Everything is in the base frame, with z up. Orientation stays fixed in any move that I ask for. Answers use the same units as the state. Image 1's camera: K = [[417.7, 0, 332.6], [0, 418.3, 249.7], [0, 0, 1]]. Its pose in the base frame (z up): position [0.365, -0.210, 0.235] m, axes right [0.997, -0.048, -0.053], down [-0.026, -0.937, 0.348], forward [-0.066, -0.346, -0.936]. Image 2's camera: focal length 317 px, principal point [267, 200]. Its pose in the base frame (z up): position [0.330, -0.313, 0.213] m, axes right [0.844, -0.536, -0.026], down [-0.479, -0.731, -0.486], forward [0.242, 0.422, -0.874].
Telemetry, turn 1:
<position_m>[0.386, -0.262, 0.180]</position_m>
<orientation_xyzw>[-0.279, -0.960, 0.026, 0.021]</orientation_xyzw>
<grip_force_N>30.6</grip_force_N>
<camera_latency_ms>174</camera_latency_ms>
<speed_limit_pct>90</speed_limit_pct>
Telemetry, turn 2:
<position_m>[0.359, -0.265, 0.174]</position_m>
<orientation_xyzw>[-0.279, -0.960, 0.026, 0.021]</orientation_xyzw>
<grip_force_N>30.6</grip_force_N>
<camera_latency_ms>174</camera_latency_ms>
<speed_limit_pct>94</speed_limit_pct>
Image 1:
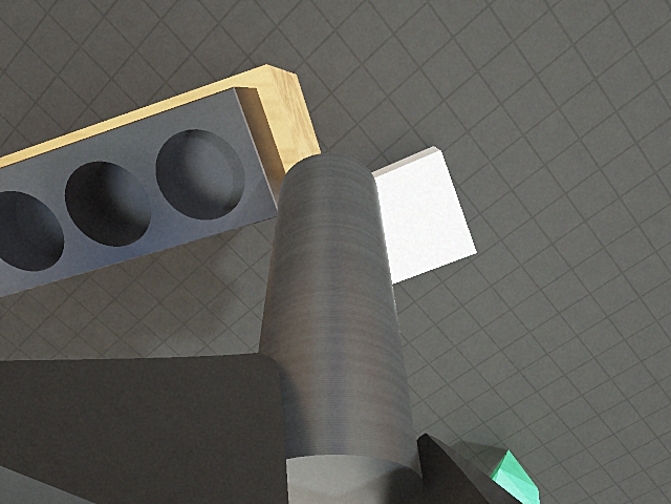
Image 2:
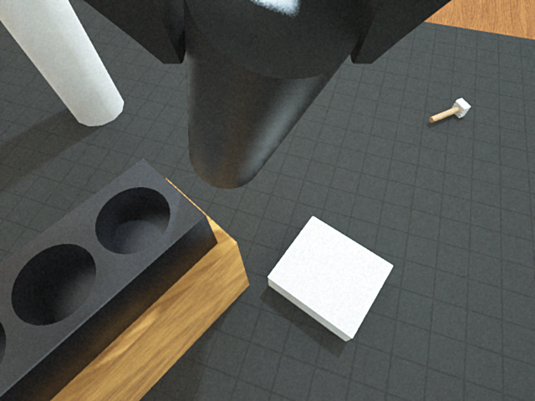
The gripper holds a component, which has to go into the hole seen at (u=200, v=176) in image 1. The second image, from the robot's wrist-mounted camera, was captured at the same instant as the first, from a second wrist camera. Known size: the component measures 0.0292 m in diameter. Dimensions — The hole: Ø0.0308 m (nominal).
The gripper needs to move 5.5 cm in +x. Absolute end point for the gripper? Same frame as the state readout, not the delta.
[0.414, -0.265, 0.174]
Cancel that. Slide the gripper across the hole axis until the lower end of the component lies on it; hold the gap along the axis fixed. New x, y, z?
[0.314, -0.261, 0.174]
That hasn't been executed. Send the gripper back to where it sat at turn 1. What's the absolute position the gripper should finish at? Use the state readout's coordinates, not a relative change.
[0.386, -0.262, 0.180]
